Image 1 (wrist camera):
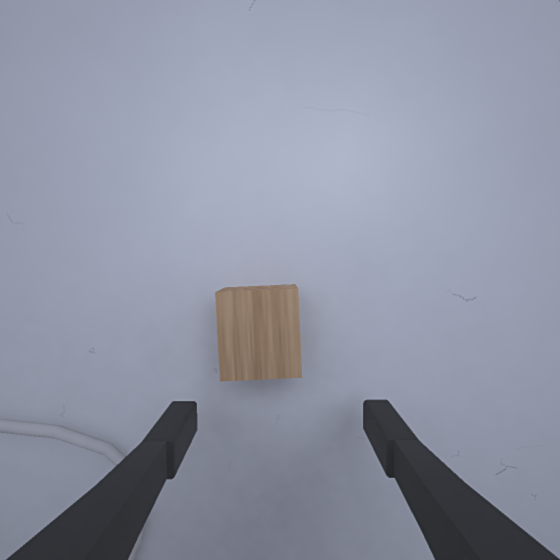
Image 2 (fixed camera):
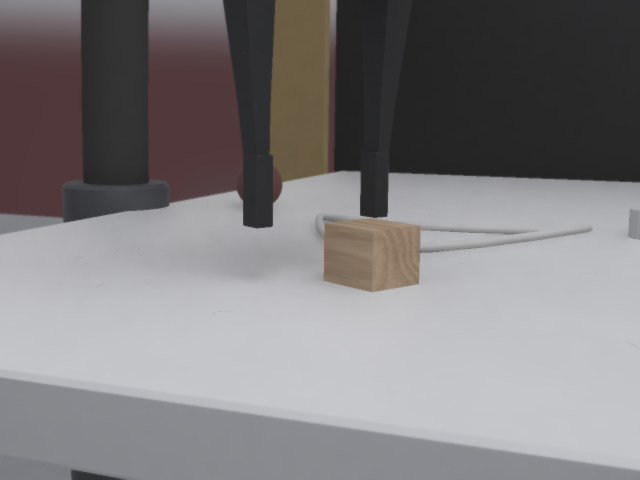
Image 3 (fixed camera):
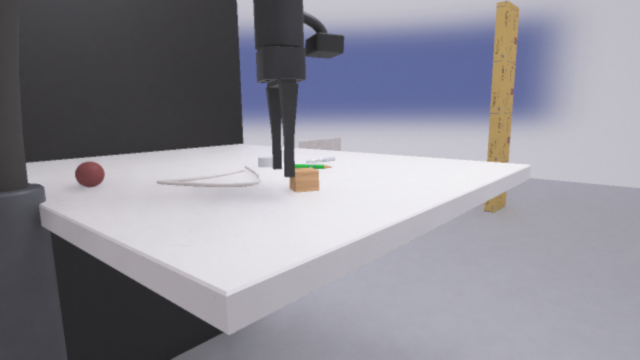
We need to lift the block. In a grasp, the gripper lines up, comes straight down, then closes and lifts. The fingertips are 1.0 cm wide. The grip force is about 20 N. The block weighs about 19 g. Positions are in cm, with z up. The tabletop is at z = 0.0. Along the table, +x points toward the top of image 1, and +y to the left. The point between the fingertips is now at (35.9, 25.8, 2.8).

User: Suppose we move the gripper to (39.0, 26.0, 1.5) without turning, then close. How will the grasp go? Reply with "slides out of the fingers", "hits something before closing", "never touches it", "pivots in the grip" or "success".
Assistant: success

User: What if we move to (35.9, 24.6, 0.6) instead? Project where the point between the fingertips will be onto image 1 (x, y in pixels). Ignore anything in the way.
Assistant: (308, 396)

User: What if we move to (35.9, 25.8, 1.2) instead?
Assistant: (280, 402)
